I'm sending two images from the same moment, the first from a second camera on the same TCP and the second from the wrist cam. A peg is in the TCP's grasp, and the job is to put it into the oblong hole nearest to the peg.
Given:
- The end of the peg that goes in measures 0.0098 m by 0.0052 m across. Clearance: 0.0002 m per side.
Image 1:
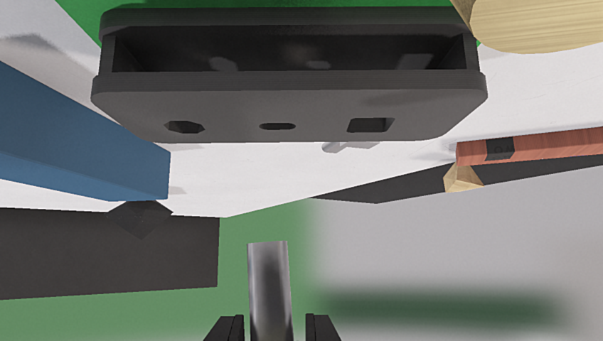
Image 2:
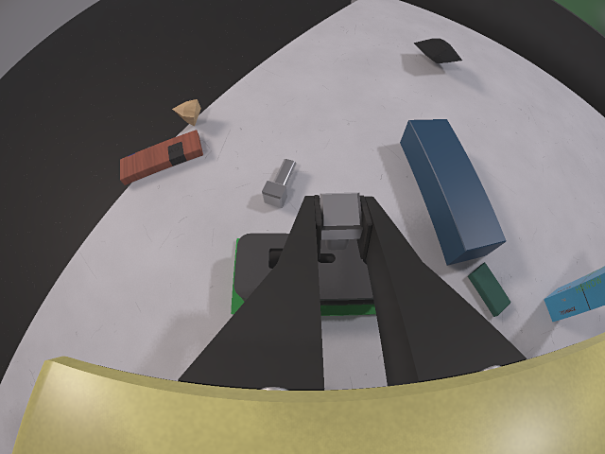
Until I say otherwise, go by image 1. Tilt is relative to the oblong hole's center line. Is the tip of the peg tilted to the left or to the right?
The tip is tilted to the left.
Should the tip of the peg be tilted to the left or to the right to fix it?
The tip should be tilted to the right.
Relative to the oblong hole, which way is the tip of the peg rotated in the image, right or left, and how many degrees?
Left, 4 degrees
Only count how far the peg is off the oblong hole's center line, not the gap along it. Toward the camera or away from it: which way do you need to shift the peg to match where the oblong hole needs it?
Away
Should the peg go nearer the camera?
No
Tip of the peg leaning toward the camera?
No
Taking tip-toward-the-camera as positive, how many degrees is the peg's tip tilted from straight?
-3 degrees
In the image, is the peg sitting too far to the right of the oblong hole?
No
